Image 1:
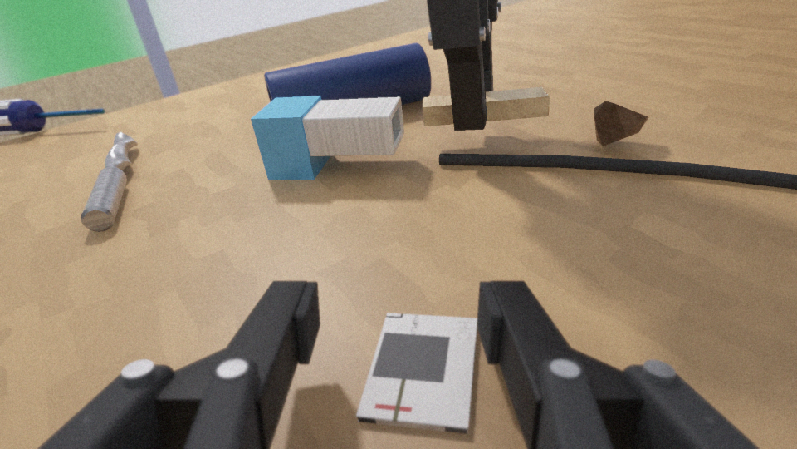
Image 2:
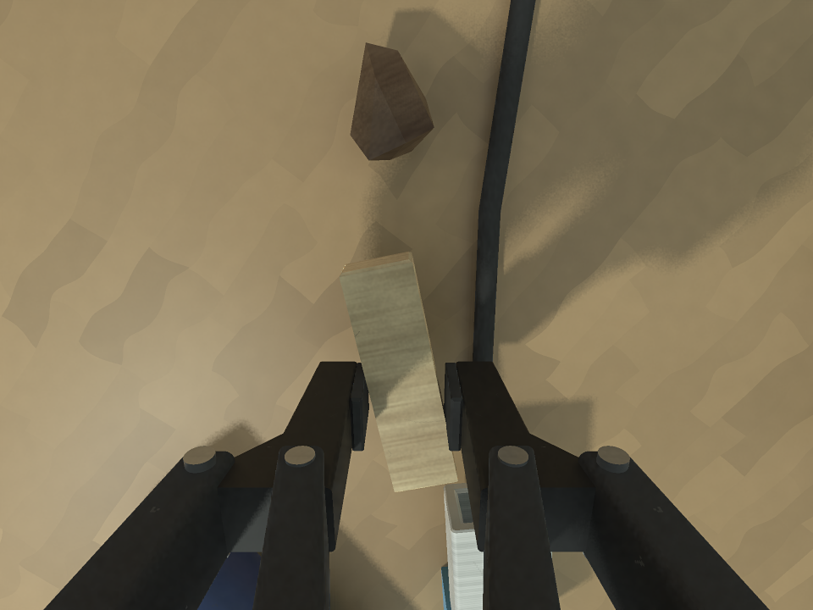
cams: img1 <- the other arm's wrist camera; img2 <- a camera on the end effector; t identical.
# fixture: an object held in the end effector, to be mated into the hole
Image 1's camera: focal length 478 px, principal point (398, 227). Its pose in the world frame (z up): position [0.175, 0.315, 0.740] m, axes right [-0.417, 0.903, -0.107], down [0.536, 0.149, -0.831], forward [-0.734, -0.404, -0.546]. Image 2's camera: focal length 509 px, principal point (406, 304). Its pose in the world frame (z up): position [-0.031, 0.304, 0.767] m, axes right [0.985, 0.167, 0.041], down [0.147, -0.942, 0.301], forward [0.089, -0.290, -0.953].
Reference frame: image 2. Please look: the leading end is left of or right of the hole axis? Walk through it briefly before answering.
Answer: Leading end at (425, 476), hole at (494, 502)
Gap along the axis ≈ 8.4 mm
Pushed straight in, it lands at (428, 506)
Its miss has a component of 67.1 px left
Scale that way ≈ 4.22 px/mm
Offset = 67.1 / 4.22 = 15.9 mm
Final answer: Left

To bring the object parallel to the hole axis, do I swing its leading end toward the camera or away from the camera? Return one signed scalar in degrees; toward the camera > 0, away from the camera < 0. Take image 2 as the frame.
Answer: +1

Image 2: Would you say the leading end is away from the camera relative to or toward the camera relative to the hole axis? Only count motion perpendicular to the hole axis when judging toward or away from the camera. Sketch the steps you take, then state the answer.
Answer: Image 2: leading end at (425, 476), hole at (494, 502)
Image 1: leading end at (423, 111), hole at (397, 125)
Let g be the gap along the axis, d the offset away from image 2's camera, and s the offset to the right in image 2
s ≈ -15.9 mm
In image 2 it looks 4.9 mm out along the axis: 0.78 g + 0.63 d + 0.05 s = 4.9
In image 1 it looks -5.5 mm across the axis (down is positive): 0.97 d + 0.26 s = -5.5
Solving: g = 8.4 mm, d = -1.4 mm
Final answer: Toward

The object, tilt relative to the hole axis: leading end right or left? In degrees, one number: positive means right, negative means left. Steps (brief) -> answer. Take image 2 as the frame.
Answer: Leading end at (425, 476)
50 mm back along its center line: (378, 273)
If it were straight, that would be at (411, 268)
The difference has a component of 32.3 px left
At about 4.89 px/mm, that's 32.3 / 4.89 = 6.6 mm
Its tail end leans asin(6.6 / 50) = 8° that way, so its leading end points right
Final answer: +8

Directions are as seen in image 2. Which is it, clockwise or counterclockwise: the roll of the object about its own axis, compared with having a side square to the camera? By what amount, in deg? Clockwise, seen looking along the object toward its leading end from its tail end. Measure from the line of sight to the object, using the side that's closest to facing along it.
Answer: Clockwise, 6°
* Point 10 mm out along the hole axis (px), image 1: (421, 124)
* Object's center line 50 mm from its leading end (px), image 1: (540, 101)
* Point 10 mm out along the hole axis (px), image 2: (494, 466)
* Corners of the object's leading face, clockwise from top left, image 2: (398, 472), (452, 462), (455, 482), (397, 492)
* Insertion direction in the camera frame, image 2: [0.07, 0.95, 0.30]
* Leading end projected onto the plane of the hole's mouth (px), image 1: (404, 112)
